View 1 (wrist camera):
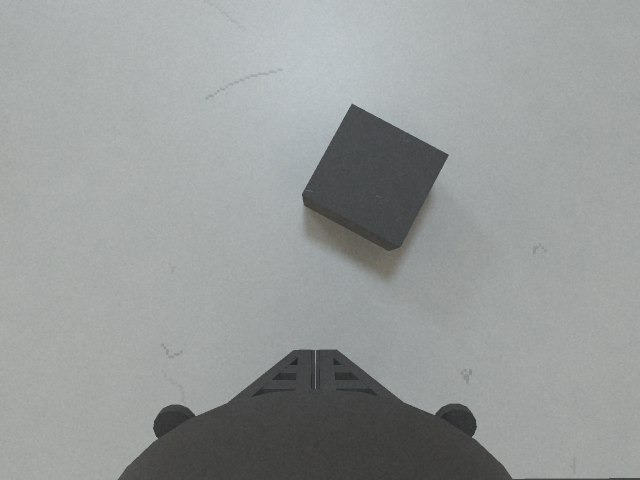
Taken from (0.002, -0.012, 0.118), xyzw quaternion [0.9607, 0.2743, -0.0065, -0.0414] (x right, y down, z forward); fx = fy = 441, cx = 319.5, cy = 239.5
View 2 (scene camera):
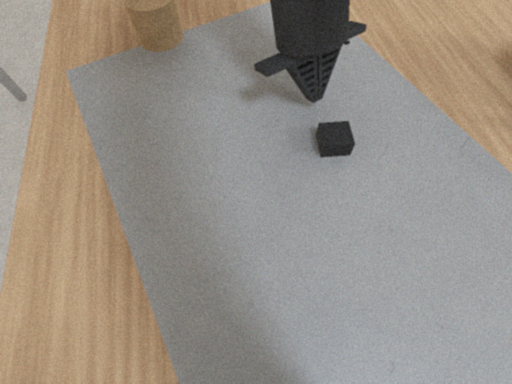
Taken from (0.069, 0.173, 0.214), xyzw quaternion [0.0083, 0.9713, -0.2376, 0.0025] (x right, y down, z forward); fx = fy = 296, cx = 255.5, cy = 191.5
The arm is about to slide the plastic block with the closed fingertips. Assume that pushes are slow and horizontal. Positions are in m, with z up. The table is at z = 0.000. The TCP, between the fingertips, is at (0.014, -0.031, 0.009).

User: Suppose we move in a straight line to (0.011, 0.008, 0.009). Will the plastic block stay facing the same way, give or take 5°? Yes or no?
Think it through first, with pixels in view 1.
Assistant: The push goes from (315, 369) to (389, 228).
In view 1, it goes mostly up.
The center of mass is at (371, 181).
The push's line passes right of the center of mass.
Pushing up, right of the center of mass, turns it counterclockwise.
Answer: No

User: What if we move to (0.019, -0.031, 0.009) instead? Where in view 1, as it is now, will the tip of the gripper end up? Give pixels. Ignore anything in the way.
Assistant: (333, 381)

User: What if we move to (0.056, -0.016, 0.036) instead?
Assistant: (557, 458)

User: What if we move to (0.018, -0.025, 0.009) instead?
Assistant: (344, 359)
